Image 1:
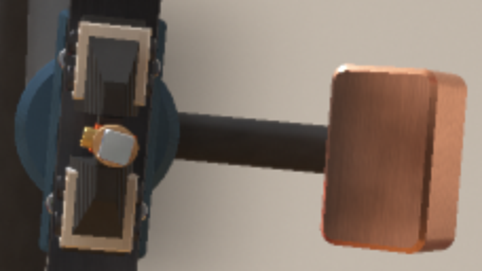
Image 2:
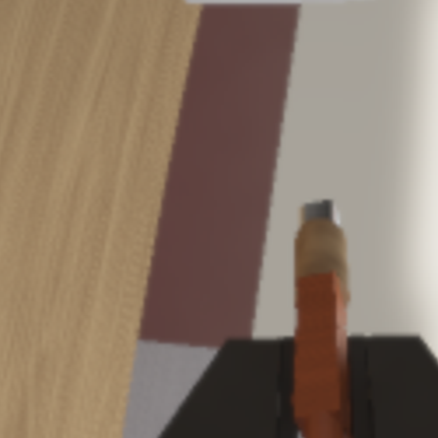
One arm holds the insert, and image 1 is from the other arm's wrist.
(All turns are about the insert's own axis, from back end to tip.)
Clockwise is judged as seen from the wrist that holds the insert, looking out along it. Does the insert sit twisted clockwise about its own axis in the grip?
No
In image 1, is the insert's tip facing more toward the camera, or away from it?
Toward
